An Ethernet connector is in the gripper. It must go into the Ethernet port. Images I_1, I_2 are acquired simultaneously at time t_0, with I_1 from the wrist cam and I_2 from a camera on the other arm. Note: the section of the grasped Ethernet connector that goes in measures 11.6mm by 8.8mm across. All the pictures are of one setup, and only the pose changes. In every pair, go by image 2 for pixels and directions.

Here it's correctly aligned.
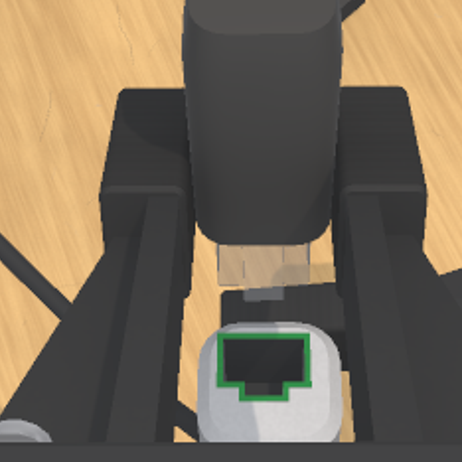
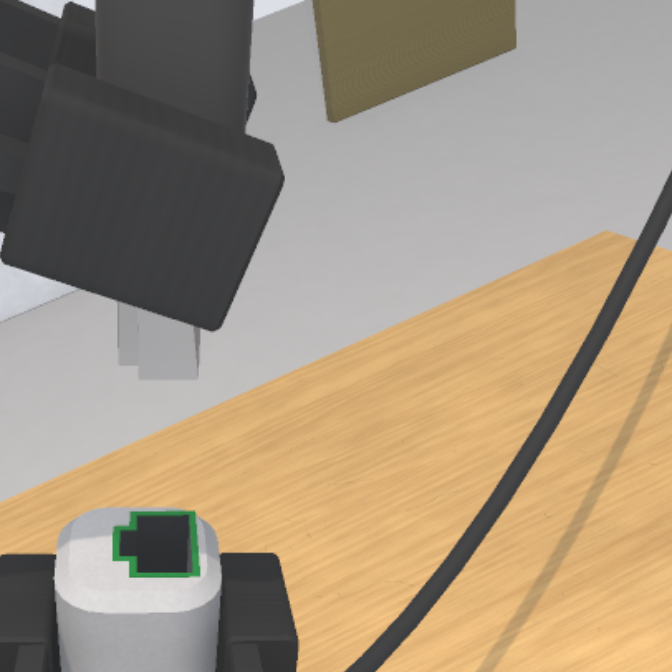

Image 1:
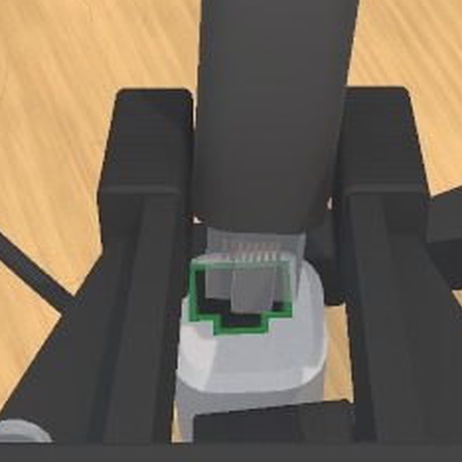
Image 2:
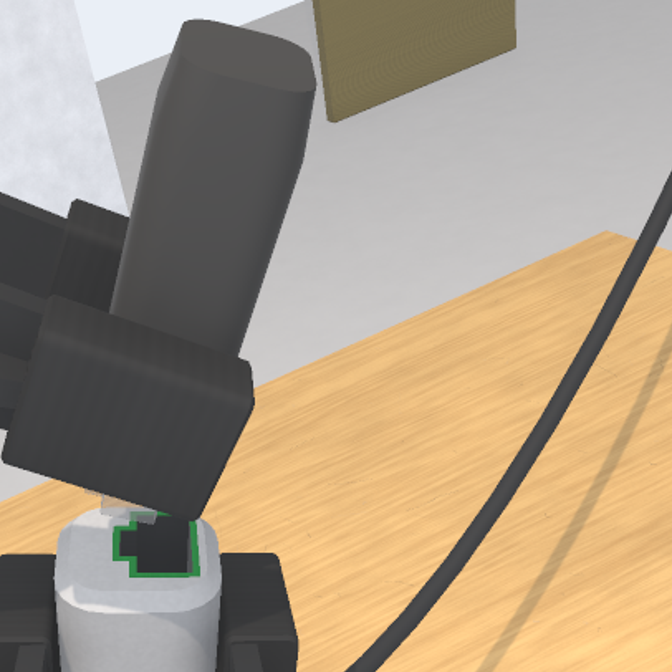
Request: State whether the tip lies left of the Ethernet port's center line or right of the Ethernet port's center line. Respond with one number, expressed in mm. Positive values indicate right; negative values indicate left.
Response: -4.4
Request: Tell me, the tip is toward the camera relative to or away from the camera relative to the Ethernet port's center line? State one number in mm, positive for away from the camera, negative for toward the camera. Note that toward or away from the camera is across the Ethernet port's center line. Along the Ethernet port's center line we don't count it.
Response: -1.5
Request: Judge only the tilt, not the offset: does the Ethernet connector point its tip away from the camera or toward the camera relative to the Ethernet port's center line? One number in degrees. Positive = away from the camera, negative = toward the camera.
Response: 5
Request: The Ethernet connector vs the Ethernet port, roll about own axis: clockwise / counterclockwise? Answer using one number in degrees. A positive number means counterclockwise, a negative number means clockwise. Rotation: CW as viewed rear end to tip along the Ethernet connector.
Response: -2

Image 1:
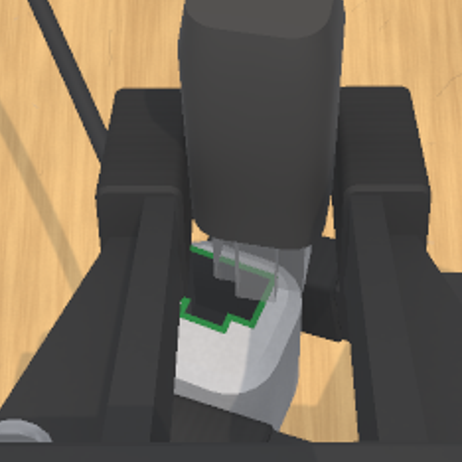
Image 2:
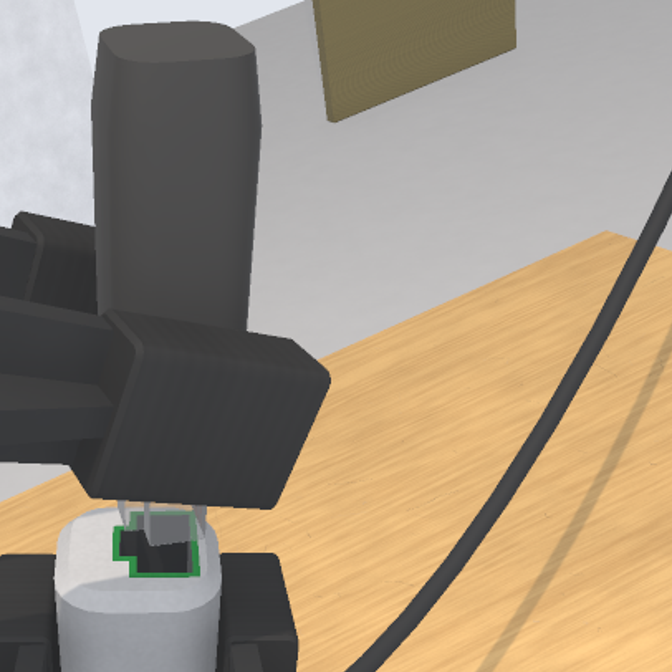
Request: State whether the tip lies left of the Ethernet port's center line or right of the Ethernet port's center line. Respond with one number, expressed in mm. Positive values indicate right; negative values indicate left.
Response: 0.3
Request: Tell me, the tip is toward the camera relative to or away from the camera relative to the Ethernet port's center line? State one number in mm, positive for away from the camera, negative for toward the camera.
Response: -6.5
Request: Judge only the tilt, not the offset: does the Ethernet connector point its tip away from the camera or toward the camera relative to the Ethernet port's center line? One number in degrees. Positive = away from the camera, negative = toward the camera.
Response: 0
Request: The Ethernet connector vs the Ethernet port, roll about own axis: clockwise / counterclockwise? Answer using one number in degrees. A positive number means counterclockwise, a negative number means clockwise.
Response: 12

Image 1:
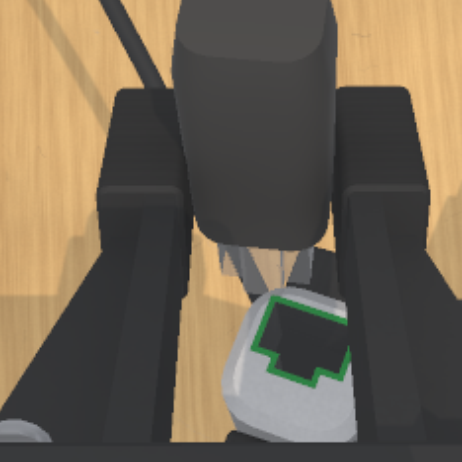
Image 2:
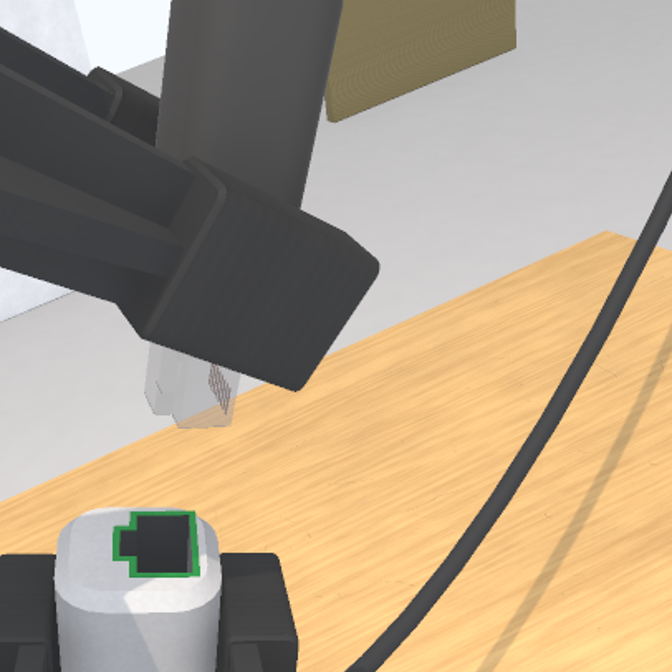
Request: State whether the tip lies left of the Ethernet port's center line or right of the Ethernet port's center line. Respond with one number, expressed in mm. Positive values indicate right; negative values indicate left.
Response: 3.1
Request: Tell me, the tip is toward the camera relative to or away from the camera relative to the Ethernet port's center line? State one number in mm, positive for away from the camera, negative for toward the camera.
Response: 5.8
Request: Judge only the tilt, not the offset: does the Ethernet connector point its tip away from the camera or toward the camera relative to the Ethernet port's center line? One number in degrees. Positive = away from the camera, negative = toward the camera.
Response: 0
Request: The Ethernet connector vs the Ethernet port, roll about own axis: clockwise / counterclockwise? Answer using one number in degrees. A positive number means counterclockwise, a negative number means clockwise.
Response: 14

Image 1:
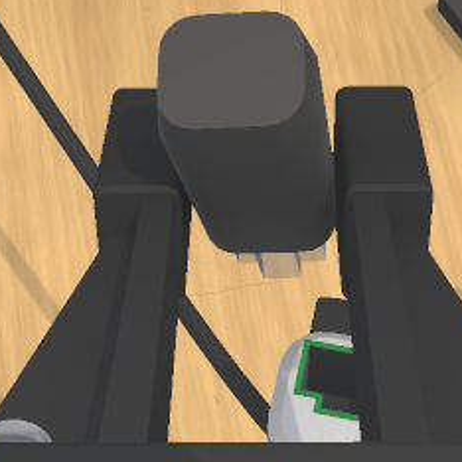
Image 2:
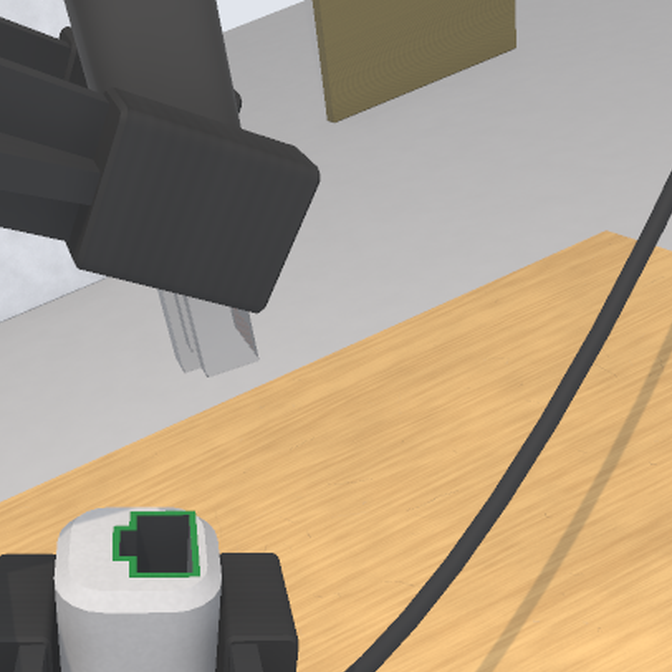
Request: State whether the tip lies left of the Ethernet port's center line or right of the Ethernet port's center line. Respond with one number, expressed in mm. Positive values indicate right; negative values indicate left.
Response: 6.5
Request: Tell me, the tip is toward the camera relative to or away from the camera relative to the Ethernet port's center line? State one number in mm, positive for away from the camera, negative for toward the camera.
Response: 11.6
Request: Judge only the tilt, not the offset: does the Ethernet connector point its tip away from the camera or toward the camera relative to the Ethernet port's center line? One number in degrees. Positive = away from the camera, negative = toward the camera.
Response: -2
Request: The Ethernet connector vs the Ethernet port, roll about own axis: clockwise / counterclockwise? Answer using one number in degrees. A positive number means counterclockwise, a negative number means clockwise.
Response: 11

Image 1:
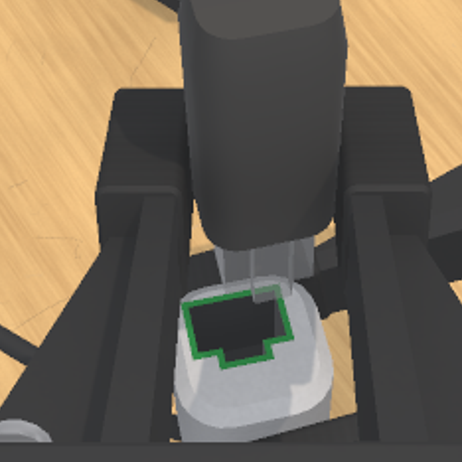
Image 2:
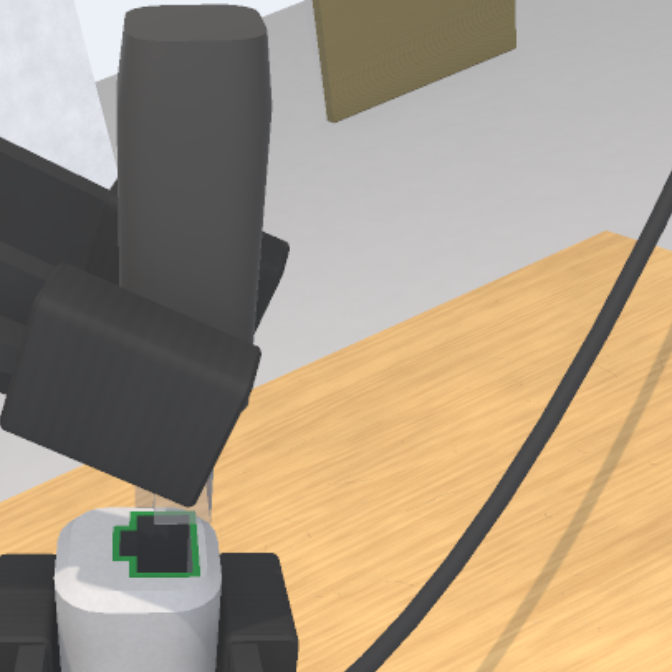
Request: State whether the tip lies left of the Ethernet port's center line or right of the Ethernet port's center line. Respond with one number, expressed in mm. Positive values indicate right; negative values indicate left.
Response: 1.9
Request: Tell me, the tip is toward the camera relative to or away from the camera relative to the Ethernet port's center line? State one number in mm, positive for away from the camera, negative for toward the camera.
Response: -4.0
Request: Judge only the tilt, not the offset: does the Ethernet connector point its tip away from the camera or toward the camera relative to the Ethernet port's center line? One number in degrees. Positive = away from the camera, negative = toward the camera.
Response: 0
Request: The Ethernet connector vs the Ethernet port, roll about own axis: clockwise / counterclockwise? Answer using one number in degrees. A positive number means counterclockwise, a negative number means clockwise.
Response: 1
